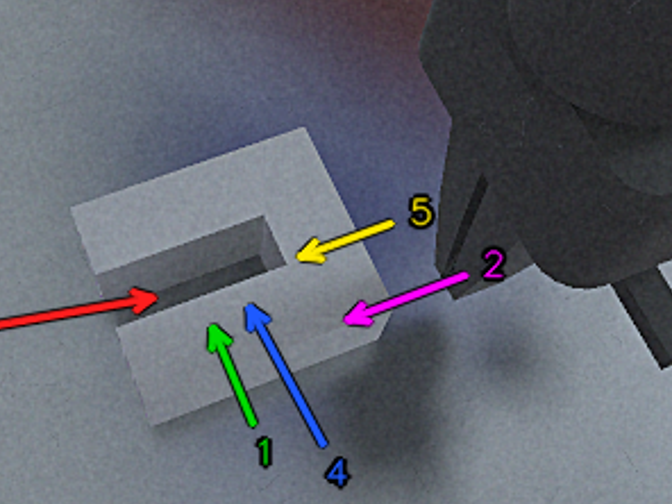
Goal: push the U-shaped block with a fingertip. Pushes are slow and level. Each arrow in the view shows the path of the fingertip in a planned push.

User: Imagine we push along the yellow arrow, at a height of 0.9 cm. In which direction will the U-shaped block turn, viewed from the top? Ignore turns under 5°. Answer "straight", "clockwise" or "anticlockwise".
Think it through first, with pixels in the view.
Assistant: The push goes from (390, 223) to (301, 256).
In the view, it goes mostly left.
The center of mass is at (236, 272). Projected to the push's height, it's at (235, 280).
The push's line passes through the center of mass.
Pushing left, through the center of mass, slides it with almost no turn.
Answer: straight
